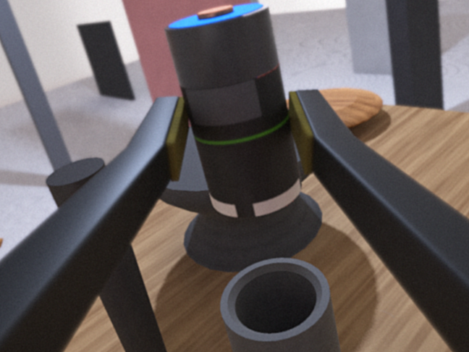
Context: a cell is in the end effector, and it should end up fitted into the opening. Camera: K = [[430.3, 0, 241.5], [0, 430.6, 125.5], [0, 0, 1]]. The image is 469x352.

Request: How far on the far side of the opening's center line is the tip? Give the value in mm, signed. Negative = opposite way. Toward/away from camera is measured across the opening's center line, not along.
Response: -2
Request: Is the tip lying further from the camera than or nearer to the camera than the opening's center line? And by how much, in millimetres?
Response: Nearer, 2 mm
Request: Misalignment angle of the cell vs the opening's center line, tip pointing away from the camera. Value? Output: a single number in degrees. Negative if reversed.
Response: 0.4
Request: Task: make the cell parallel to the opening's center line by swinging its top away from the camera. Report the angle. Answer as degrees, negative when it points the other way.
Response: 0.4
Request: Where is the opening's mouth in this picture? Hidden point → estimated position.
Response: [274, 294]
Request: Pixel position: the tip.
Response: [256, 191]
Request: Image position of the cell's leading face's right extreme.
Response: [300, 181]
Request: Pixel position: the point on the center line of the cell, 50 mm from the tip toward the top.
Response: [215, 15]
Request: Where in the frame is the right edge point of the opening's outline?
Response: [314, 285]
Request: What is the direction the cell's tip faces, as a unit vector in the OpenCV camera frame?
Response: [0.21, 0.91, 0.36]
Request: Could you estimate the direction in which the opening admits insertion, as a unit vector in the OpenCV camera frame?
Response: [0.21, 0.91, 0.35]
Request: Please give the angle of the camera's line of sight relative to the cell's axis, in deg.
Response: 60.3 degrees
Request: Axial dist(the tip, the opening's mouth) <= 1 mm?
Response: No
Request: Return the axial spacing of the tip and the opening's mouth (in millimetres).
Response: 39 mm
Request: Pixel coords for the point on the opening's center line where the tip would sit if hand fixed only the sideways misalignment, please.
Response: [248, 190]
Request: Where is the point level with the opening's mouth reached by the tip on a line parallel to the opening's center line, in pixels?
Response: [281, 297]
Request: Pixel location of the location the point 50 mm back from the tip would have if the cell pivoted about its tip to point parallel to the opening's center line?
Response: [215, 15]
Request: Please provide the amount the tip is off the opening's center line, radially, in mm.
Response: 3 mm
